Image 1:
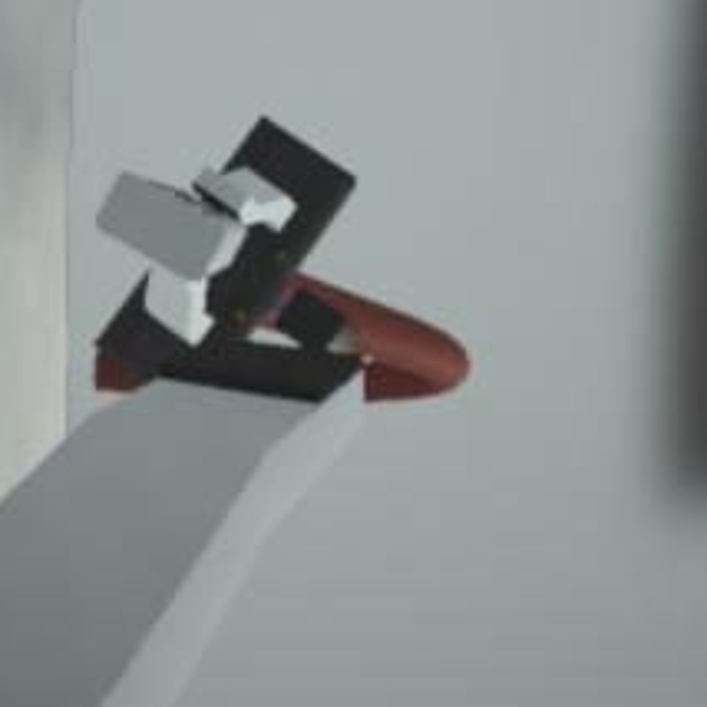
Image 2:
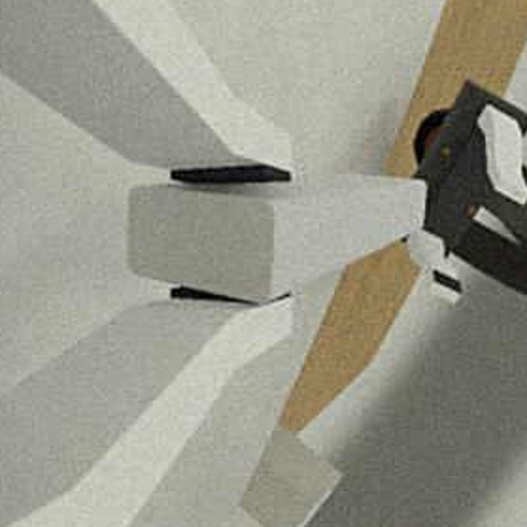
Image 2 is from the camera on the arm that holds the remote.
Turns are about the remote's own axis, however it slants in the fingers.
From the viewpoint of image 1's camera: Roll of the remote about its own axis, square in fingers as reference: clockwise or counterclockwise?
counterclockwise

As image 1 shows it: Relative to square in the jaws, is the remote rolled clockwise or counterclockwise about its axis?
counterclockwise

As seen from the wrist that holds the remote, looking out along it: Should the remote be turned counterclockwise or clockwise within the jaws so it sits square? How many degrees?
8° counterclockwise

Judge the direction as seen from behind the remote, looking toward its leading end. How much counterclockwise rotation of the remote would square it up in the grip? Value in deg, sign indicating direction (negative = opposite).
8

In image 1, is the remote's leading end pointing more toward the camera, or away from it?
toward
